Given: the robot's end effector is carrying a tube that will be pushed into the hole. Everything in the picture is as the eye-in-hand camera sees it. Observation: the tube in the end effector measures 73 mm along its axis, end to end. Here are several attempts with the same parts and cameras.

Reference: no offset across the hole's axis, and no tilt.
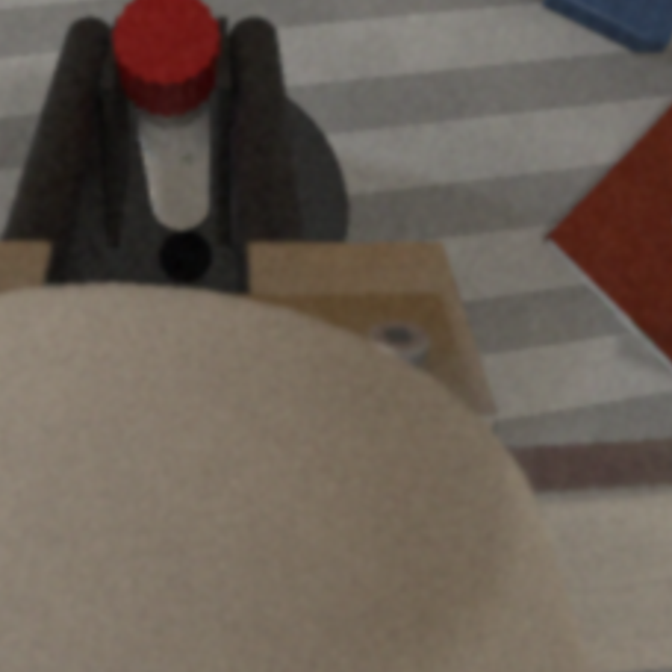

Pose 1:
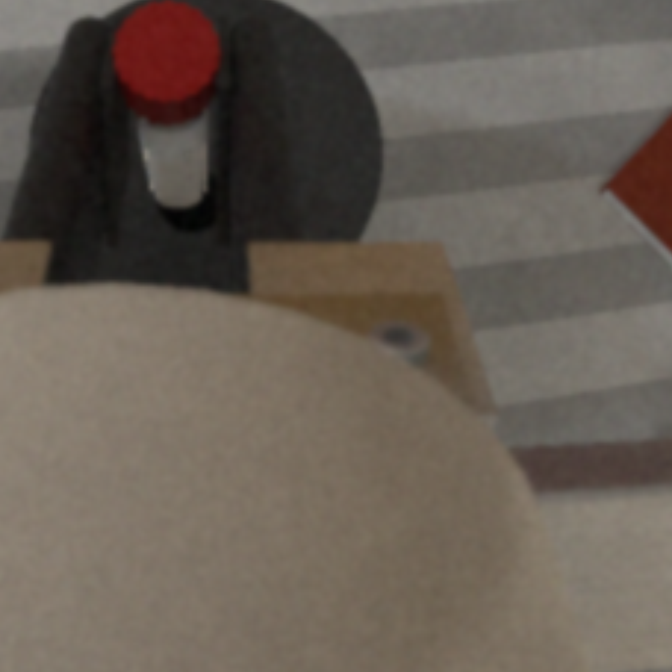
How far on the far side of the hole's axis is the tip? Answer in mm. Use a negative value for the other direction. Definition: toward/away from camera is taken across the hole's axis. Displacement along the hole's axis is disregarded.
+4

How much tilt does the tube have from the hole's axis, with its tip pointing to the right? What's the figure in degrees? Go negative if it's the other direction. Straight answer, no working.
0
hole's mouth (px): (192, 200)
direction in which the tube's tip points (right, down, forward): [-0.01, 0.26, 0.97]

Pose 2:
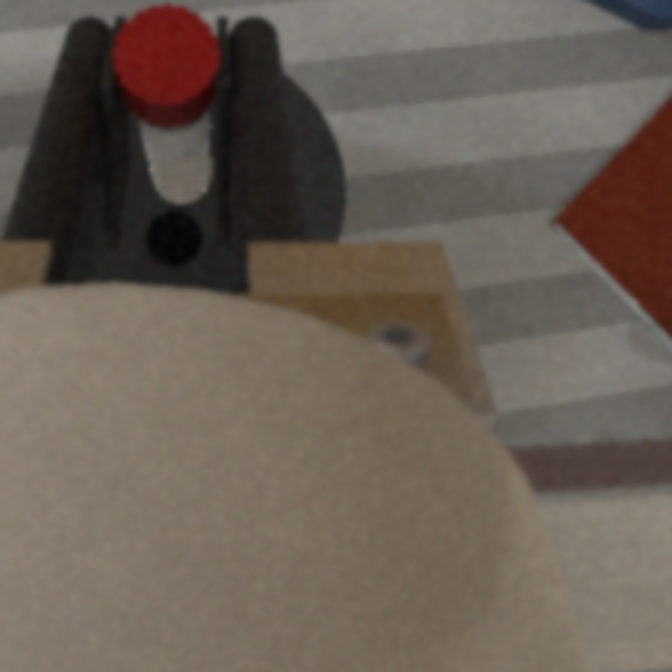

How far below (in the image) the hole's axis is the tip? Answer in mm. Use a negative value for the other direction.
-4

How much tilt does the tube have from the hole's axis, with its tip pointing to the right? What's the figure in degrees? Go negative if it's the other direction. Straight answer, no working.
0
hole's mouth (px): (174, 237)
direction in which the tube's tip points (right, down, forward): [0.00, 0.24, 0.97]

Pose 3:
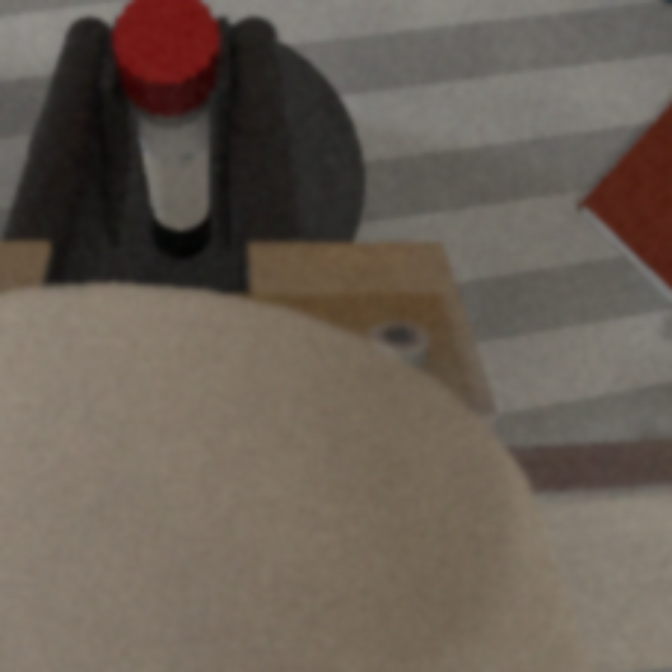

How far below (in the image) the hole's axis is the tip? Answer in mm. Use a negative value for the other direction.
-2

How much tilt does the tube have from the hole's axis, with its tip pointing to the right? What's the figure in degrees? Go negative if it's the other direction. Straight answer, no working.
0
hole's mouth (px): (182, 228)
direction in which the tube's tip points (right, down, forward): [0.00, 0.33, 0.94]

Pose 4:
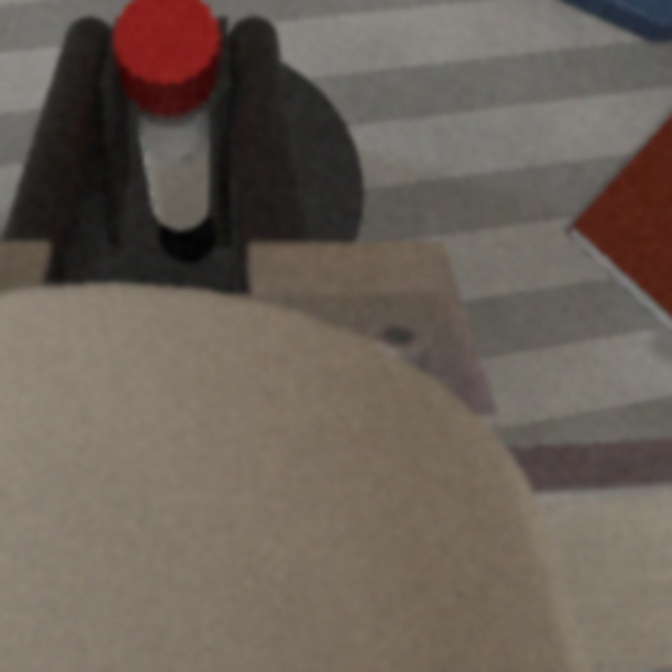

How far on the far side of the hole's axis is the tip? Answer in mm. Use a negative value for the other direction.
-1

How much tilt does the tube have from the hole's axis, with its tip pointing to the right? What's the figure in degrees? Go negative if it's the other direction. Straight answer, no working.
+1
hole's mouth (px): (188, 233)
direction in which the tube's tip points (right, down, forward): [0.00, 0.33, 0.94]

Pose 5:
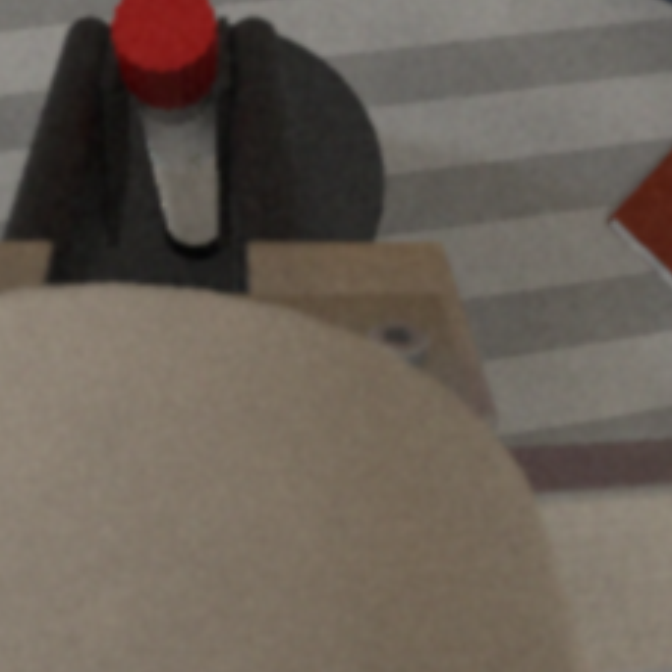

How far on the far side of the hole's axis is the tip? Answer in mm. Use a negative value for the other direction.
0

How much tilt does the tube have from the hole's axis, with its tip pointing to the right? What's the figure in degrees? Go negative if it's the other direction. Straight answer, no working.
0
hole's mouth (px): (197, 229)
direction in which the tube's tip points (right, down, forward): [0.04, 0.39, 0.92]

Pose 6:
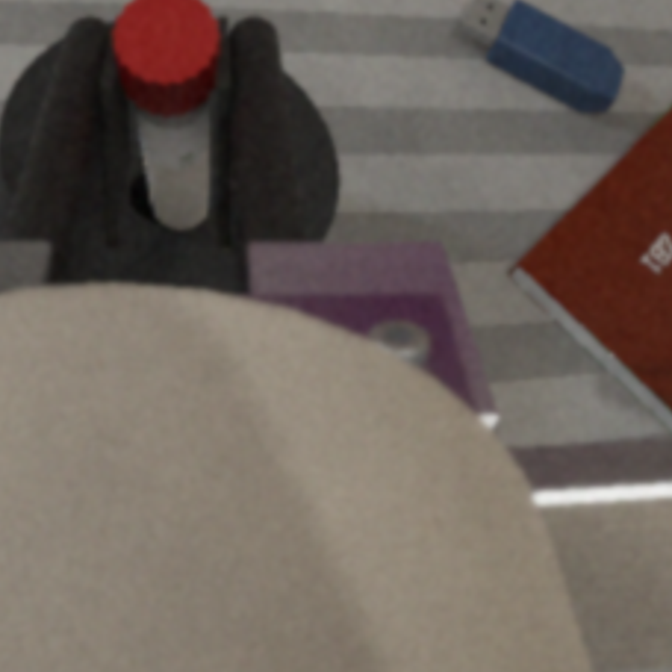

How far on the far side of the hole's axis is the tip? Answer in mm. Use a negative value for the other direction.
-1

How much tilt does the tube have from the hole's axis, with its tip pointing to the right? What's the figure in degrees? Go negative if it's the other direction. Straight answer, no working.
+7
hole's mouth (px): (160, 195)
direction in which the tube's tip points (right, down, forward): [0.00, 0.33, 0.94]

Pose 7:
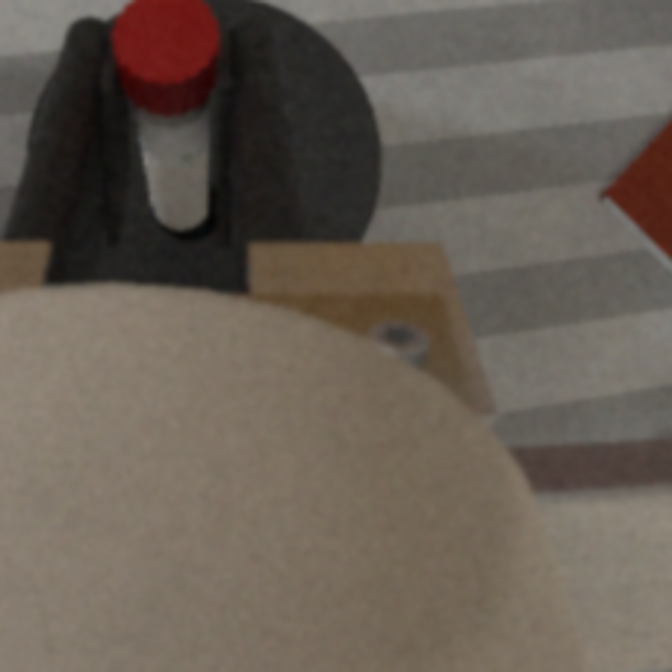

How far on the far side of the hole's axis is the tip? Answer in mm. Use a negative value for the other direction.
+1

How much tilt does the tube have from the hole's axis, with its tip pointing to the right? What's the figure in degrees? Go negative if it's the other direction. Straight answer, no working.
0
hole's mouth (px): (190, 208)
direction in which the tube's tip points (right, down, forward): [0.00, 0.33, 0.94]
